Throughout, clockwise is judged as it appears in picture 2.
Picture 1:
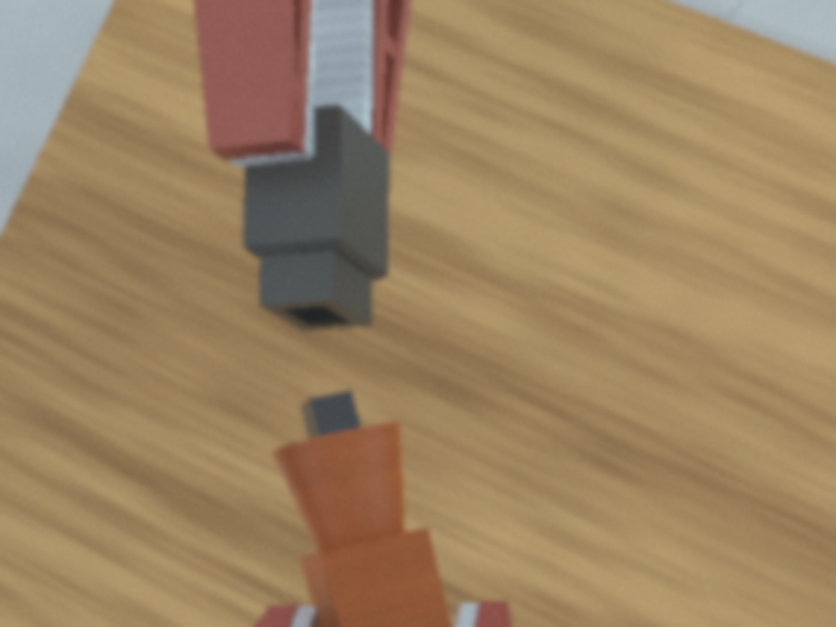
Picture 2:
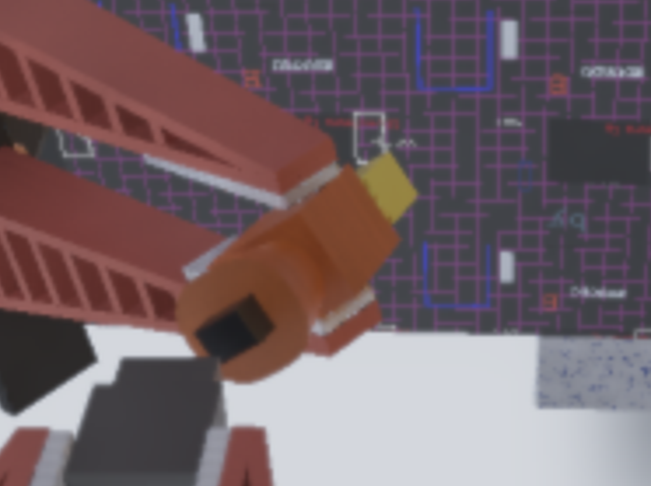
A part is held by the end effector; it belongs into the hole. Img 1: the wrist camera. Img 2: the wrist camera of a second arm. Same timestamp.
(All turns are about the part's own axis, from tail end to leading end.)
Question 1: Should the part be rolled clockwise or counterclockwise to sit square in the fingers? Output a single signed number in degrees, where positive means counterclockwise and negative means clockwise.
-25
